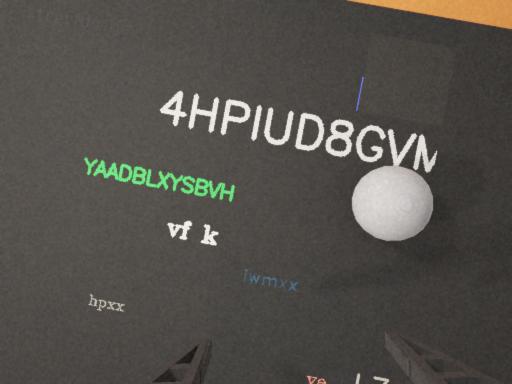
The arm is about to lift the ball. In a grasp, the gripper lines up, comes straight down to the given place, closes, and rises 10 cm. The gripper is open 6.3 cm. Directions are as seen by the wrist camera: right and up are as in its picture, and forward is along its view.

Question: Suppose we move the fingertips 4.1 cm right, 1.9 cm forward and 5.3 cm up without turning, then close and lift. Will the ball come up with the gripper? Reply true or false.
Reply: true

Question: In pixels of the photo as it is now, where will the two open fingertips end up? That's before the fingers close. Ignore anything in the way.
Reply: (315, 199) and (465, 192)

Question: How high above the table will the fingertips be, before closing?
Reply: 1.8 cm

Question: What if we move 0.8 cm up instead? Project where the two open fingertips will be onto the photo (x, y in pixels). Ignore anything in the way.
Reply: (212, 323) and (385, 316)
